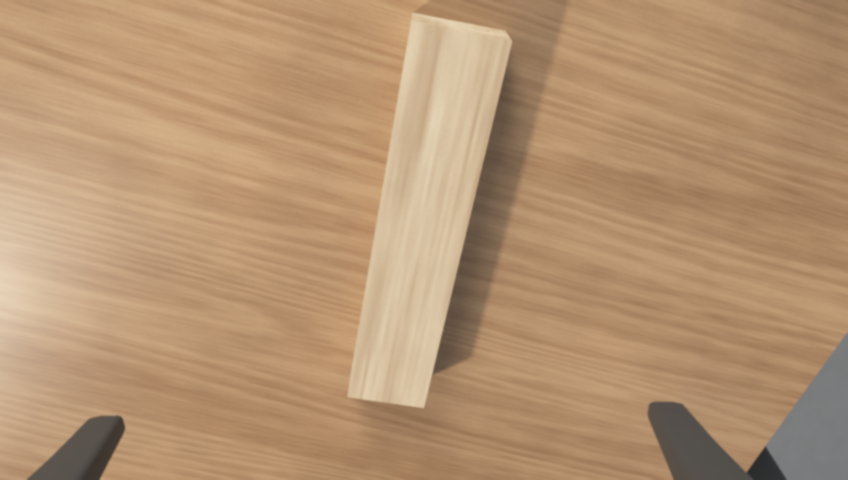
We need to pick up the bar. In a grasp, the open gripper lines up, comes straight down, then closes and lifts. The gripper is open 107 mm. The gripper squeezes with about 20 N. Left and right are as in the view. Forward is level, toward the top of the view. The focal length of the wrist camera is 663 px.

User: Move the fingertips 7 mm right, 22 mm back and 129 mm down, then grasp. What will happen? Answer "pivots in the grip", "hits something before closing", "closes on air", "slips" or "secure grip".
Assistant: secure grip

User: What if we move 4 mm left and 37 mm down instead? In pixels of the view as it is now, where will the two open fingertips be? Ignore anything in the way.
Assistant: (165, 320) and (586, 309)

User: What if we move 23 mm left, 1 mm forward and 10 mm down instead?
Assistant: (37, 387) and (530, 374)

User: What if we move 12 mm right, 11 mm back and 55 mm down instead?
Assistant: (249, 314) and (623, 305)
